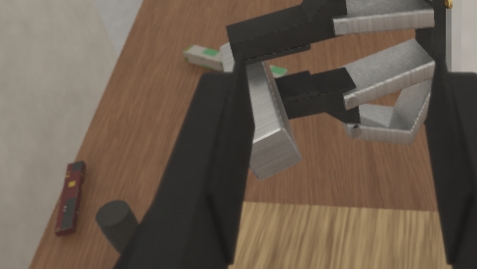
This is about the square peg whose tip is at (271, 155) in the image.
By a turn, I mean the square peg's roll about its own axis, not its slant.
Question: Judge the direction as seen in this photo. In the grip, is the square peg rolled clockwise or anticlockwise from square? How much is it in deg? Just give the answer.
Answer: anticlockwise, 14°
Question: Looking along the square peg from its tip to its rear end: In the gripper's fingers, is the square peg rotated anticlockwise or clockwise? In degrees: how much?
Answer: anticlockwise, 14°
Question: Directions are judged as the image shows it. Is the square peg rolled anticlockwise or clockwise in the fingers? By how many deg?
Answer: anticlockwise, 14°
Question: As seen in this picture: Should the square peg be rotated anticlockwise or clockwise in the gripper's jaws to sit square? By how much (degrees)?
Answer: clockwise, 14°
